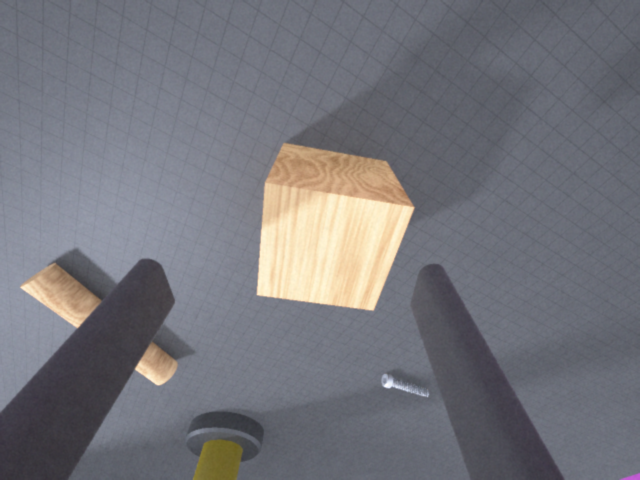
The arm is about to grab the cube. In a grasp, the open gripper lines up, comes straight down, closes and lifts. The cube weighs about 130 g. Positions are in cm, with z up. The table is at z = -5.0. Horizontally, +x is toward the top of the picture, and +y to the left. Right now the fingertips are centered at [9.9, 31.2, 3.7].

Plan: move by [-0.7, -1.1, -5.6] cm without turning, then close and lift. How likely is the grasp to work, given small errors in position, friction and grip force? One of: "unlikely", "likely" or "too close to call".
likely
